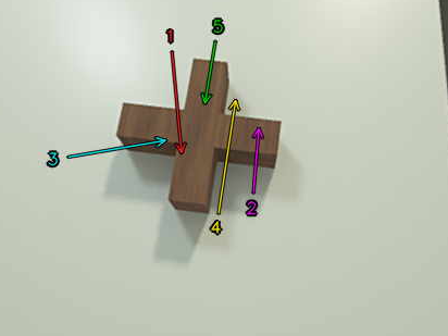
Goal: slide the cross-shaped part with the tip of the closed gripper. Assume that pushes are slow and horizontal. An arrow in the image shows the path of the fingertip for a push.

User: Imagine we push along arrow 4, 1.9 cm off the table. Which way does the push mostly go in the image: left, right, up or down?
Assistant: up

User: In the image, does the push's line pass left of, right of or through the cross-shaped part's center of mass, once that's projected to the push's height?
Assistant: Right of it

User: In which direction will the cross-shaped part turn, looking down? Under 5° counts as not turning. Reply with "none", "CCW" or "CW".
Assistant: CCW
